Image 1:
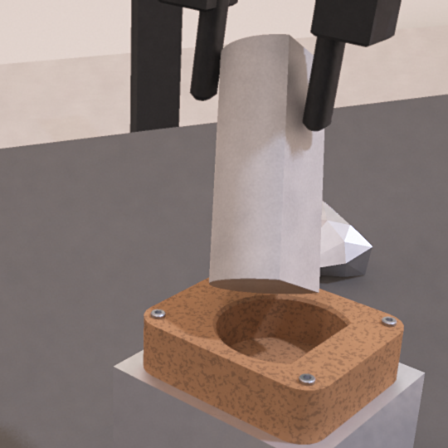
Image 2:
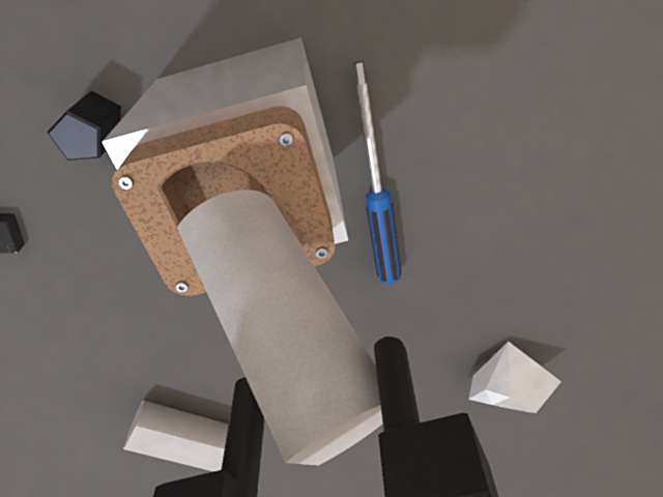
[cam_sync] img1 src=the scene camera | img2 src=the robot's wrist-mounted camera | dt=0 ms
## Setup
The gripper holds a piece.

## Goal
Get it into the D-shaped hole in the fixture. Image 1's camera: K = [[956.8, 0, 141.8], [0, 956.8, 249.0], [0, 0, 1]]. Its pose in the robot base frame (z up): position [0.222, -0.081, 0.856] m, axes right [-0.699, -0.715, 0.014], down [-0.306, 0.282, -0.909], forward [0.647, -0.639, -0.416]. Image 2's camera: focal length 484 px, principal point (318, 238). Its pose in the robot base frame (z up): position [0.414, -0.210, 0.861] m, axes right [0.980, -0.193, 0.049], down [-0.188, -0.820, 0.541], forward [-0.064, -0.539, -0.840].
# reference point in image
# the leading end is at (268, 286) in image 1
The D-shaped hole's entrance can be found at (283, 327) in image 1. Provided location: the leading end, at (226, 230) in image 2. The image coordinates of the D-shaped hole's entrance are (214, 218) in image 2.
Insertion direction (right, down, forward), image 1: [-0.01, 0.91, 0.42]
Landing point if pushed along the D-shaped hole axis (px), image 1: (265, 321)
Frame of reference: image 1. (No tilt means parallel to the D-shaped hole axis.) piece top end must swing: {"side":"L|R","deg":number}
{"side":"R","deg":2.3}
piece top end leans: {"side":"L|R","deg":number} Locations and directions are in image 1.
{"side":"L","deg":2.3}
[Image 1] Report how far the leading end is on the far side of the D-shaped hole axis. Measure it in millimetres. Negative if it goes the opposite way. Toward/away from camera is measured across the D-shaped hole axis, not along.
3
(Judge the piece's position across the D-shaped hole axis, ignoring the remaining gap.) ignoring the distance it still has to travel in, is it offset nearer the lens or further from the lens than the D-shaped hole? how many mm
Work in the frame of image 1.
further from the lens, 3 mm
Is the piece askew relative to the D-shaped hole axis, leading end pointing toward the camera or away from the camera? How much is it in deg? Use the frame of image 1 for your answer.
Toward, 33.6 degrees
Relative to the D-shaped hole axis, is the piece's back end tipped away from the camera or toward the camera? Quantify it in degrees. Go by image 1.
Away, 33.6 degrees
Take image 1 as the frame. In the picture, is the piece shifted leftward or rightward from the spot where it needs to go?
It's shifted leftward.
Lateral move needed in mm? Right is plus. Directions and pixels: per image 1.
5 mm
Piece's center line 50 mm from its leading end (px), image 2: (298, 365)
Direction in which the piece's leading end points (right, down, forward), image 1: [-0.06, 0.99, -0.16]
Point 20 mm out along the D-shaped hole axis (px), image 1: (288, 266)
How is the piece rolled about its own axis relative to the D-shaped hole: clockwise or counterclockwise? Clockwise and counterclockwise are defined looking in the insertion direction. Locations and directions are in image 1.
Counterclockwise
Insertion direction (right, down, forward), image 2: [-0.05, -0.54, 0.84]
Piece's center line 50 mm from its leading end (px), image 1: (275, 124)
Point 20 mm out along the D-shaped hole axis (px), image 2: (205, 251)
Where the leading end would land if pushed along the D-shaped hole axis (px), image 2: (230, 212)
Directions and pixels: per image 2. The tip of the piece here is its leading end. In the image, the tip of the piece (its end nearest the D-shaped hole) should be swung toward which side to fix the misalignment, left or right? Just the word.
right
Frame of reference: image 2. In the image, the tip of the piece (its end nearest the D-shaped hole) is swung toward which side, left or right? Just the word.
left
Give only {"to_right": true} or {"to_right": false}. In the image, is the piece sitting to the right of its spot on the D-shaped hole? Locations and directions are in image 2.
{"to_right": true}
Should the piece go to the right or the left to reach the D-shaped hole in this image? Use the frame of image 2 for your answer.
The left
